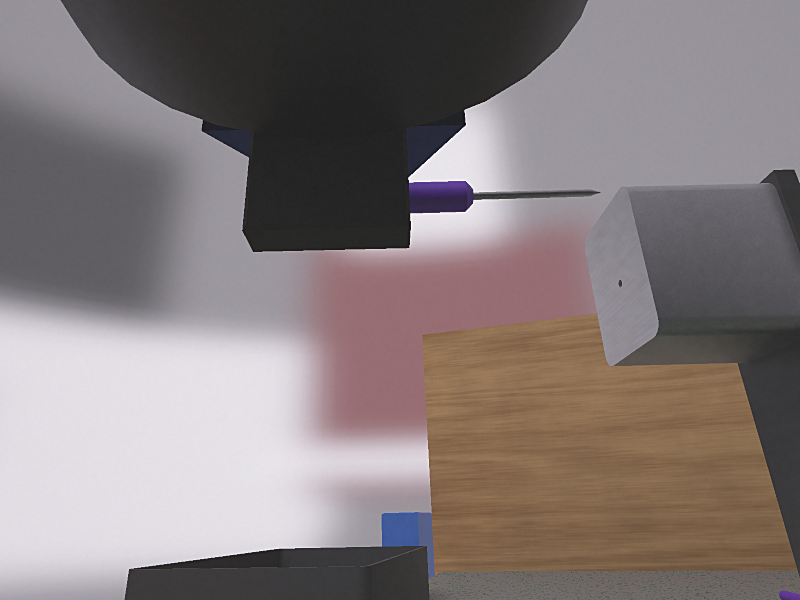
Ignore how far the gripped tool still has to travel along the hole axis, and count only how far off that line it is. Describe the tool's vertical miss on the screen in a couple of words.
Too far up
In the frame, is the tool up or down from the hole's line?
It's up from the line in the frame.
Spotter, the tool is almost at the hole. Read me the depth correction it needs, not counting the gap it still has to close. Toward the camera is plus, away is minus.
-16.9 mm
